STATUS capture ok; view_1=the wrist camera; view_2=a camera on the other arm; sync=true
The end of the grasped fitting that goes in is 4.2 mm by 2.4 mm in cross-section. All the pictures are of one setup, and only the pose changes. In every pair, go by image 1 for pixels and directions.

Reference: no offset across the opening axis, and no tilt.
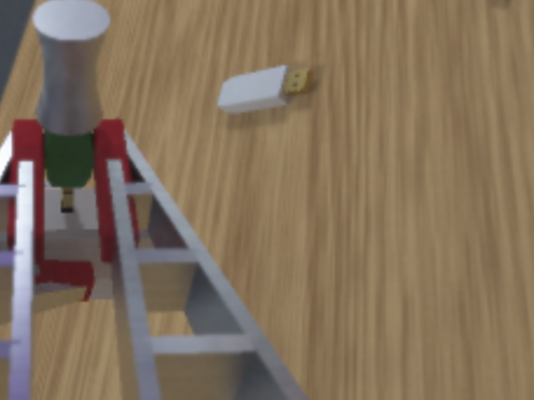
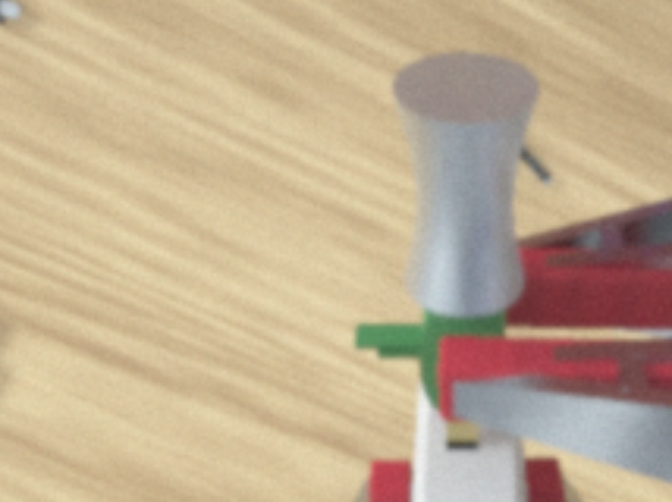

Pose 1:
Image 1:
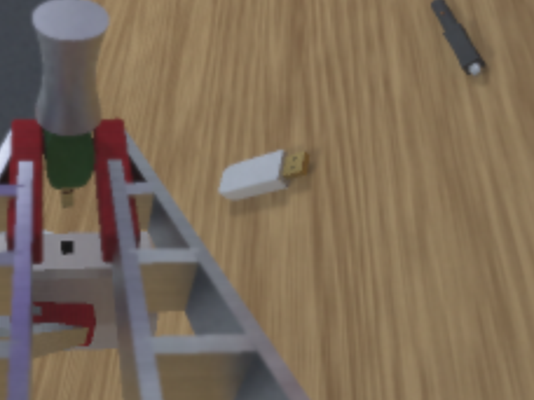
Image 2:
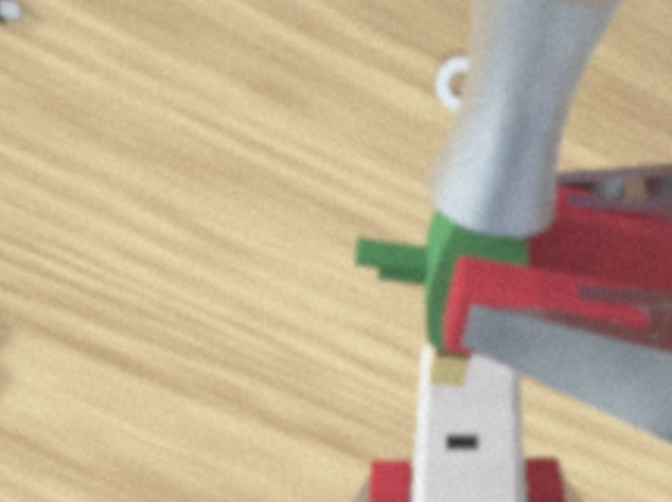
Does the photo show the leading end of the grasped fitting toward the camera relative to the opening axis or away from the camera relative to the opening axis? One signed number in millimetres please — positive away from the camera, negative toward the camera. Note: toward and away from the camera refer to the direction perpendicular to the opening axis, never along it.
2.1
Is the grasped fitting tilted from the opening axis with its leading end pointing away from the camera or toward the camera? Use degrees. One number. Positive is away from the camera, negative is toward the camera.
11
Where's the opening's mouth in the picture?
[67, 247]
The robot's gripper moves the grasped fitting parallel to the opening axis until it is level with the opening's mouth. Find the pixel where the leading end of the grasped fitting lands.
[66, 240]
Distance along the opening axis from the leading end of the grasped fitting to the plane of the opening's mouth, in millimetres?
11.3 mm
